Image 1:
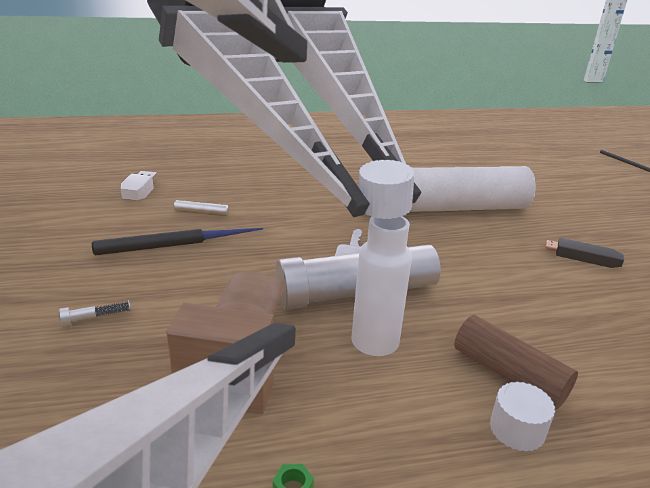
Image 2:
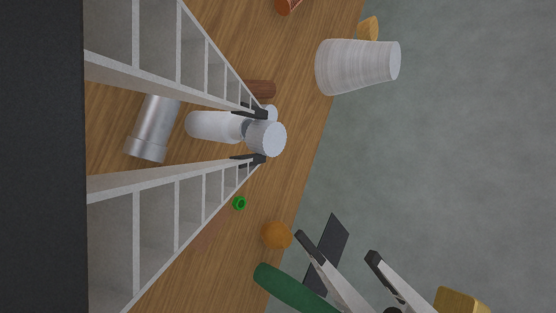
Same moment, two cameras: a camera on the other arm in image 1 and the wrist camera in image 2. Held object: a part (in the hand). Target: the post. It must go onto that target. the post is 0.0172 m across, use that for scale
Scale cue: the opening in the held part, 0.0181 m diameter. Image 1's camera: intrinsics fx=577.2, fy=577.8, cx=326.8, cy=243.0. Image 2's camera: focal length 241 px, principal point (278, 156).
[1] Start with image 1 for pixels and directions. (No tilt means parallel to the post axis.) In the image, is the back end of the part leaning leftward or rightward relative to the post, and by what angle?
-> Leftward, 3°
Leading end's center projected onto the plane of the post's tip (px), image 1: (382, 223)

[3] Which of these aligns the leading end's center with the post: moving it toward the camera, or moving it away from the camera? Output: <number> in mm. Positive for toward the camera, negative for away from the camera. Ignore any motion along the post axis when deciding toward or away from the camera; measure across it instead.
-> -2.5
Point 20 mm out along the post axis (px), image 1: (394, 179)
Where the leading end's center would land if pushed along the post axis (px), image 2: (248, 134)
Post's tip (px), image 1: (389, 221)
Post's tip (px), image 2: (249, 129)

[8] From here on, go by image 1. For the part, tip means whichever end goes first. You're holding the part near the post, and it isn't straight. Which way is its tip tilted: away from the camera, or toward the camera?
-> away

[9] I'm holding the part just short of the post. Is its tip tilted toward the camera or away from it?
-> Away from the camera.
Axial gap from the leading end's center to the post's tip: 8.8 mm
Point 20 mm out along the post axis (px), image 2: (270, 131)
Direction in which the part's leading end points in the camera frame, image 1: [0.01, 0.83, 0.55]
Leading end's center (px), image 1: (385, 205)
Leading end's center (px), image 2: (257, 135)
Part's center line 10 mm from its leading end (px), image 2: (268, 138)
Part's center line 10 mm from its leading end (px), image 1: (386, 183)
